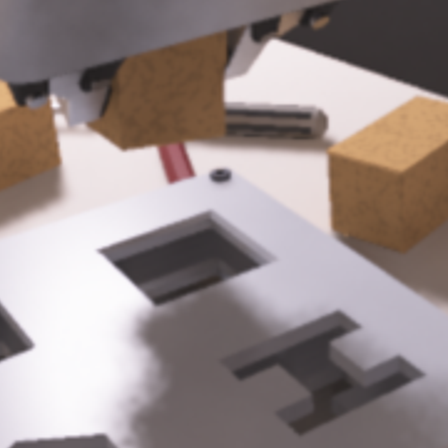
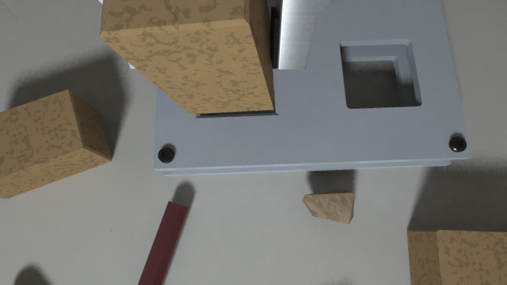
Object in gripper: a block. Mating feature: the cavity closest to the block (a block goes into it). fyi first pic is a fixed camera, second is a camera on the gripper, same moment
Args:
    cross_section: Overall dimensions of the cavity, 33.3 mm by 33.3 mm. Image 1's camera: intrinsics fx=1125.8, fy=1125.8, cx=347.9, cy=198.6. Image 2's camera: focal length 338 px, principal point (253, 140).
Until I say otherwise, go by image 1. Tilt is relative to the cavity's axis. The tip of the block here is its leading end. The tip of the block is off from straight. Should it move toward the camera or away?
away
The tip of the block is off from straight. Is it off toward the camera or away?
toward
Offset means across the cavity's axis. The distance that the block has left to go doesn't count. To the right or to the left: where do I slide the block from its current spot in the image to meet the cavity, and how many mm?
To the right, 5 mm
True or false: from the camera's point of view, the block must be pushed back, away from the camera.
False
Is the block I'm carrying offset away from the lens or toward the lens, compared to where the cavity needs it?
It's offset away from the lens.
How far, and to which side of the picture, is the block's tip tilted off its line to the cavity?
6° to the left
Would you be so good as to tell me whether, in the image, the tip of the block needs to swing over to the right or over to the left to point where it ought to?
It needs to swing 6° over to the right.
